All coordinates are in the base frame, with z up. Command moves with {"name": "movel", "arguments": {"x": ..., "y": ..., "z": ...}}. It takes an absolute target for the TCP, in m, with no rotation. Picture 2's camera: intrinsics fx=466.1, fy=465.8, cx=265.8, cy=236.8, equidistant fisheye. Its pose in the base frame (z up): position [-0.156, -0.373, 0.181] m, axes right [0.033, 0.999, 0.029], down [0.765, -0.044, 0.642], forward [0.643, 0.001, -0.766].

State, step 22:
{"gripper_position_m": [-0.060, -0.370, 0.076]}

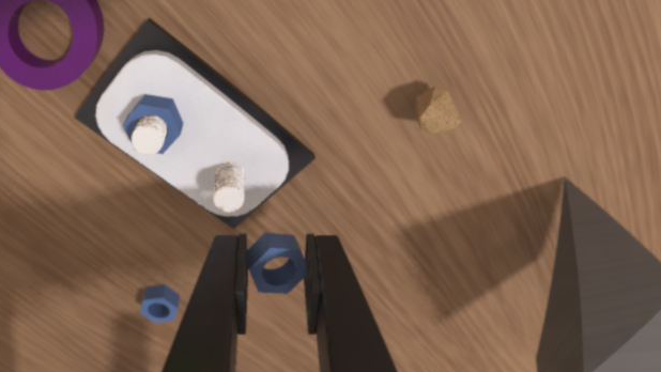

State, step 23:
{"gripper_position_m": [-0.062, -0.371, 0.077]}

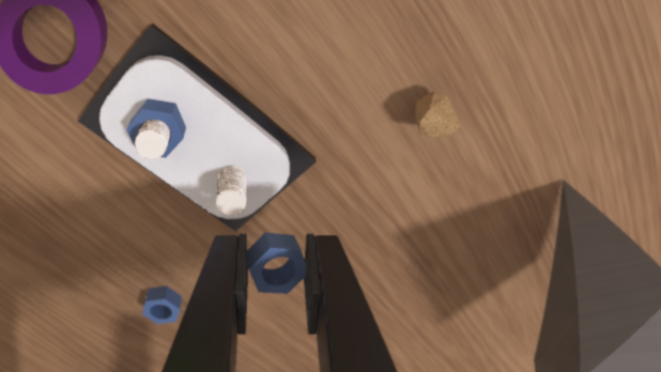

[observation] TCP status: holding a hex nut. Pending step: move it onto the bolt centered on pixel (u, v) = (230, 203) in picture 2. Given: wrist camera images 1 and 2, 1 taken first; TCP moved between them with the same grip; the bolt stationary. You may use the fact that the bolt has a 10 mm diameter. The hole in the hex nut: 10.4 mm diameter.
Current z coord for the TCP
0.077 m

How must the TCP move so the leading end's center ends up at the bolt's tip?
{"name": "movel", "arguments": {"x": -0.071, "y": -0.384, "z": 0.061}}

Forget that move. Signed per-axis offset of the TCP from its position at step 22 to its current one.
[-0.002, -0.001, 0.001]
